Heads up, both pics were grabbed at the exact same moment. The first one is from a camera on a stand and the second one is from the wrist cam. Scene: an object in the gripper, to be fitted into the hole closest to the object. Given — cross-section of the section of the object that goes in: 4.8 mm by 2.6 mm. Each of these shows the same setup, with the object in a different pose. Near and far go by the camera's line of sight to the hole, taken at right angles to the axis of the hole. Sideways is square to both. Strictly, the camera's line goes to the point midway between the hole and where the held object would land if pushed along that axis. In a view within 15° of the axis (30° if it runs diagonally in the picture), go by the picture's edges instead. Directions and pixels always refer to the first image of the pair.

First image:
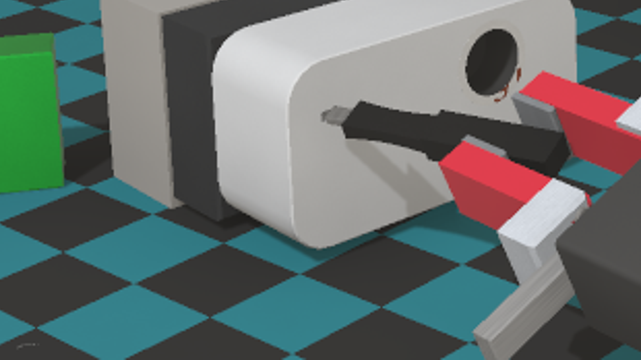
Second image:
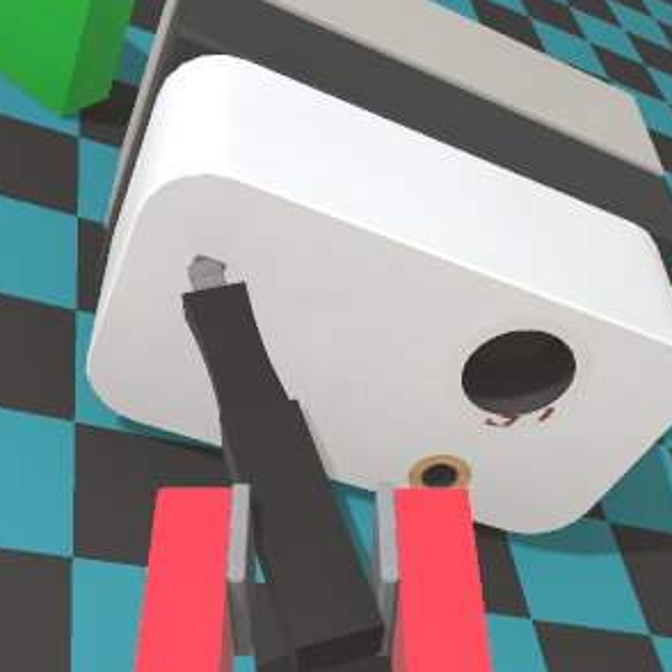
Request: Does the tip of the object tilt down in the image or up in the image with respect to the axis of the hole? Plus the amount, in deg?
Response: down, 11°
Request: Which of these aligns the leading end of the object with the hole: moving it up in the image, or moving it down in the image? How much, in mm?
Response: down, 0.3 mm
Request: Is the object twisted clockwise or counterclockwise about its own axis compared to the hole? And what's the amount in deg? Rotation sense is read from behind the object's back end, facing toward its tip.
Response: counterclockwise, 23°
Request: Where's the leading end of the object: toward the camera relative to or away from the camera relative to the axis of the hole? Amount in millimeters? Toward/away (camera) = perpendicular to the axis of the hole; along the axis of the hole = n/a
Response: toward, 1.5 mm

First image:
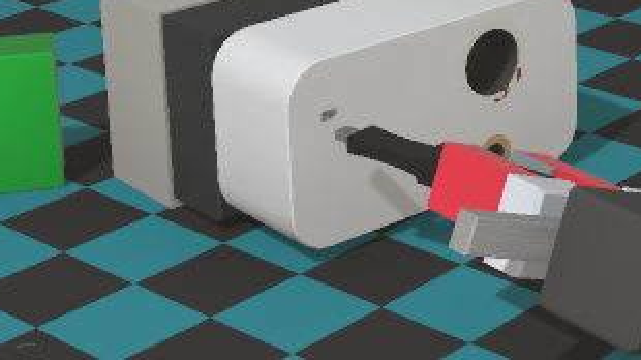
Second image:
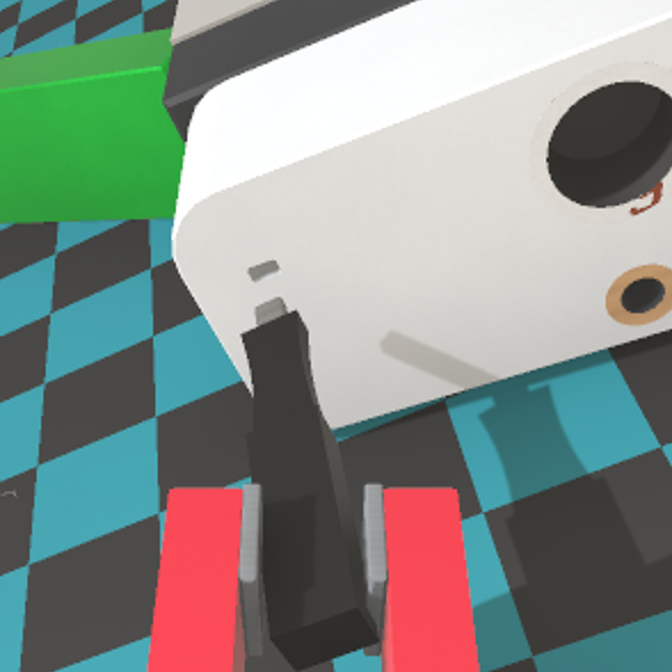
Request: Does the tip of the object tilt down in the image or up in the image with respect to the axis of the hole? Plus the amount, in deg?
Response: down, 5°
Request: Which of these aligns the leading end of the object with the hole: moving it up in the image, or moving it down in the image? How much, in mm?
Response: up, 2.7 mm
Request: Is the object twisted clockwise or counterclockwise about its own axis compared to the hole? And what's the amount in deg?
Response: counterclockwise, 1°
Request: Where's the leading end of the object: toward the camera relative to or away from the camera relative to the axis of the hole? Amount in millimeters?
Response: away, 1.7 mm

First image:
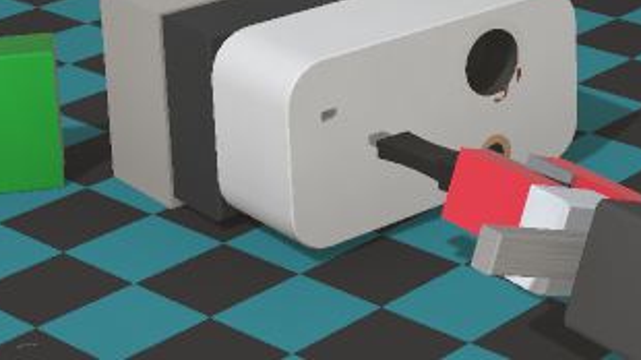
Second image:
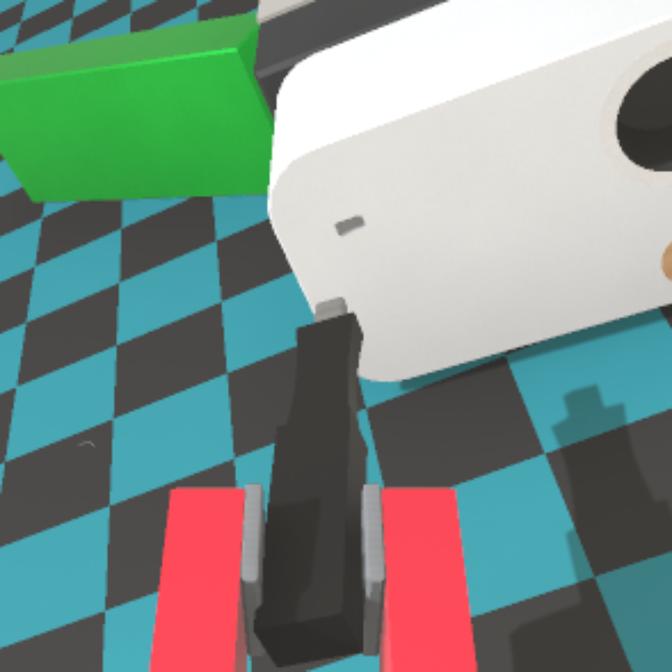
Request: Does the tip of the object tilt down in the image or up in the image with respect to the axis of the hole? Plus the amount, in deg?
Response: down, 2°
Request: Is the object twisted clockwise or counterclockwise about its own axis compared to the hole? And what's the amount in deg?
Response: clockwise, 1°
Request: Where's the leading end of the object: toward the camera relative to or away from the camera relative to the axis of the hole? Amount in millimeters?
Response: toward, 3.1 mm
